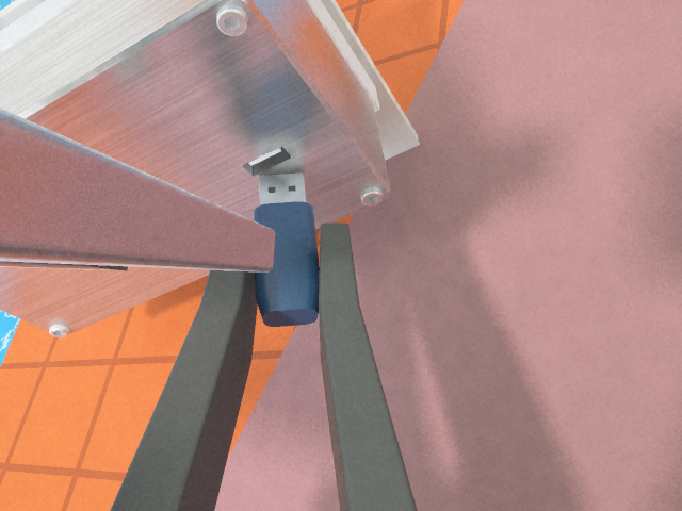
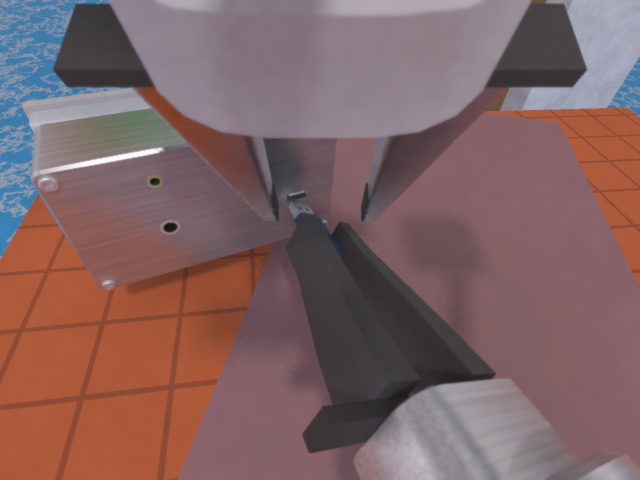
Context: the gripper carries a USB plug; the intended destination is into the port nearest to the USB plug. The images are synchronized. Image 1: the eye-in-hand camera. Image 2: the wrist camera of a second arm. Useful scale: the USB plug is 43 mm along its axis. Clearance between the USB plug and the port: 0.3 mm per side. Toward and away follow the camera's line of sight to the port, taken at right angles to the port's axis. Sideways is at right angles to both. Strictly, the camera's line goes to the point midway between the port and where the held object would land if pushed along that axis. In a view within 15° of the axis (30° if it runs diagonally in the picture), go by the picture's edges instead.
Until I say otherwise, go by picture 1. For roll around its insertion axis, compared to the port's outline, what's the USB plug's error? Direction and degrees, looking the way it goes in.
Clockwise 29°

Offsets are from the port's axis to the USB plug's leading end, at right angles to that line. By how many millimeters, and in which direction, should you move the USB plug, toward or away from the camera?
5.8 mm toward the camera

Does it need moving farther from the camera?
No.

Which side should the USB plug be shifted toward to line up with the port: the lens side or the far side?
the lens side

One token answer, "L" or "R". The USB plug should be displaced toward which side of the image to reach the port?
L

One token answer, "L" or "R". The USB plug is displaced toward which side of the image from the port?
R

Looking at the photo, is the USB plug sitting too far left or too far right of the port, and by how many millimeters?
Too far right, 3.7 mm
